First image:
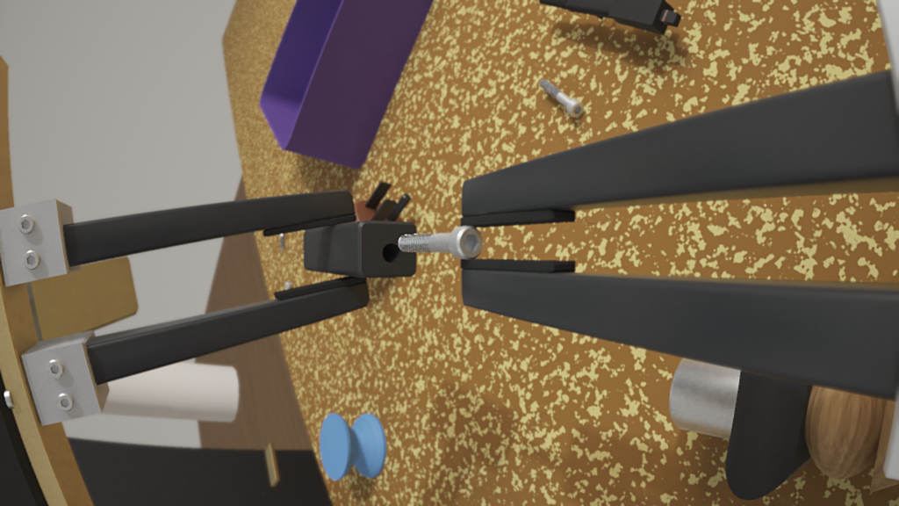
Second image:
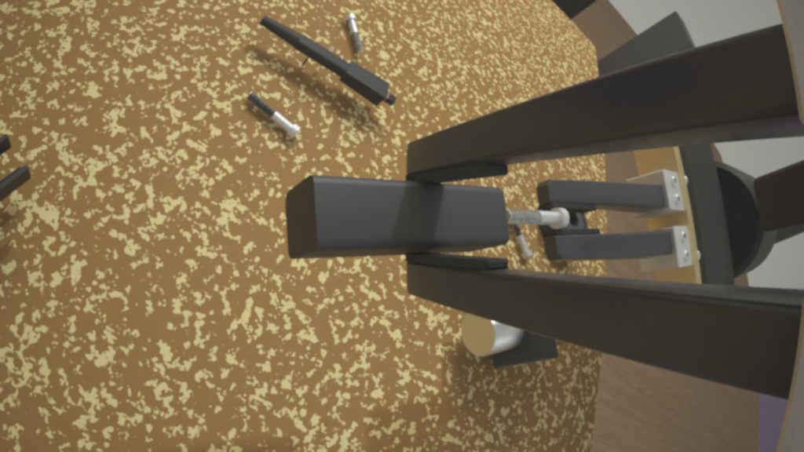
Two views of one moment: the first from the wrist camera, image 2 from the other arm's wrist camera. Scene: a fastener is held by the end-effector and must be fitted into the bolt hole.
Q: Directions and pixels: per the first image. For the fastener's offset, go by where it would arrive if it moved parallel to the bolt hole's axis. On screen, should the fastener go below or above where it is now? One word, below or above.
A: below
